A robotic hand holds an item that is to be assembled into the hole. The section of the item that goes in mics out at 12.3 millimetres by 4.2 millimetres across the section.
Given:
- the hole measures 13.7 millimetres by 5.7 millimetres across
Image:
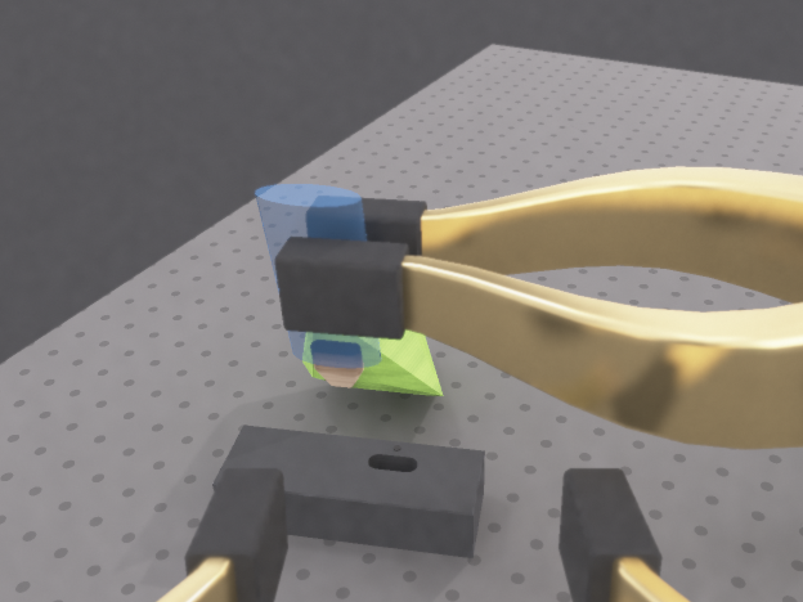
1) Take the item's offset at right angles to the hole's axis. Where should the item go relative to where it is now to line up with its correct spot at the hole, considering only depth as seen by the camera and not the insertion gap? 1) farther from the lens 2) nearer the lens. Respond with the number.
1
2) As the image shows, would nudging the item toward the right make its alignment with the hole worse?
No
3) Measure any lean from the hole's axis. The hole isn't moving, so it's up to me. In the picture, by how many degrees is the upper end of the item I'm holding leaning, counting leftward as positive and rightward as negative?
2°
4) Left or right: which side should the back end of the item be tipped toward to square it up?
Right
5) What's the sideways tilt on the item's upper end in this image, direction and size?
Left, 2°
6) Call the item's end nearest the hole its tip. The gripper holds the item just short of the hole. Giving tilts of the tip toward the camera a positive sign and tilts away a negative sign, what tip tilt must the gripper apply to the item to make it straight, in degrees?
+10°
